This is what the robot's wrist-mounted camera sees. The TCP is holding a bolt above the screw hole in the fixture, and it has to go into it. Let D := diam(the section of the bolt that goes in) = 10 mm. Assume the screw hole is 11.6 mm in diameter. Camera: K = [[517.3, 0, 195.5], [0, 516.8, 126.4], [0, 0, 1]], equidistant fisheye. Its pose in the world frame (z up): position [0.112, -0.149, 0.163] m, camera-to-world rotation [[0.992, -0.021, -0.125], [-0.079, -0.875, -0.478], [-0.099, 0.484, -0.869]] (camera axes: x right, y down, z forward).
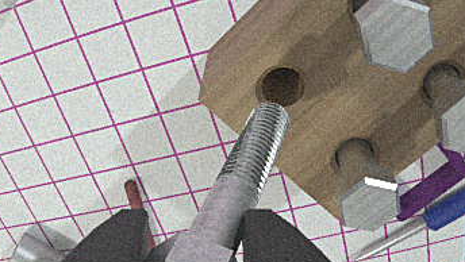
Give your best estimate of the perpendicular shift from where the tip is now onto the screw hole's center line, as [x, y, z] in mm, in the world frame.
[3.7, 2.4, 0.0]
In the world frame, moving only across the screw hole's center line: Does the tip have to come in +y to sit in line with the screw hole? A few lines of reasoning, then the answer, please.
Move right ≈ 3.9 mm, along [1.00, 0.08, 0.00]
Move away from the camera ≈ -2.1 mm, along [0.08, -1.00, 0.00]
y: 3.9 × 0.08 + -2.1 × -1.0 = 2.4 mm
Final answer: yes
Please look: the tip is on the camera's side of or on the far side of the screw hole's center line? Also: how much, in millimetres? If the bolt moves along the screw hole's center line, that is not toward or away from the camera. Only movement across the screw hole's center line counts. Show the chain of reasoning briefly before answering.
Tip at [271, 118], screw hole at [283, 90]
Gap along the axis ≈ 11.3 mm
Pushed straight in, it lands at [269, 98]
Its miss has a component of 7.2 px away from the camera
Scale that way ≈ 3.41 px/mm
Offset = 7.2 / 3.41 = 2.1 mm
Final answer: far side, 2.1 mm
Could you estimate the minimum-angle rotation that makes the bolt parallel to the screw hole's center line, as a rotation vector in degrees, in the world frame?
[-3, 15, 0]
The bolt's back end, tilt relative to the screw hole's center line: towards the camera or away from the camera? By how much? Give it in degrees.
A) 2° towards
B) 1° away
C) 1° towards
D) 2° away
D
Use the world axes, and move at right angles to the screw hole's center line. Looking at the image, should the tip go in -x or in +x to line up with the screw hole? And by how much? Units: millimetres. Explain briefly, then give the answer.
Move right ≈ 3.9 mm, along [1.00, 0.08, 0.00]
Move away from the camera ≈ -2.1 mm, along [0.08, -1.00, 0.00]
x: 3.9 × 1.0 + -2.1 × 0.08 = 3.7 mm
Final answer: +x, 3.7 mm
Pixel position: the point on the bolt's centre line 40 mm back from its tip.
[219, 227]
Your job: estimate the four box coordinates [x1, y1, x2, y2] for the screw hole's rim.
[261, 69, 305, 109]
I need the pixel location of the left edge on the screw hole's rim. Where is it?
[261, 92]
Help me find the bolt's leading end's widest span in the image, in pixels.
39 px
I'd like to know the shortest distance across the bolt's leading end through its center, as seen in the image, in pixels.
32 px
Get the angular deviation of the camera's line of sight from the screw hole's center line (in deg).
25°
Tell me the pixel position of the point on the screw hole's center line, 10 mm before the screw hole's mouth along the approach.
[285, 107]
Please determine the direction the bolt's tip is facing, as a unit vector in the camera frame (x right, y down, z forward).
[0.35, -0.52, 0.78]
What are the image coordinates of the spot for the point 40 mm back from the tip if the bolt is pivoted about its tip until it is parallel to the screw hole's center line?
[276, 222]
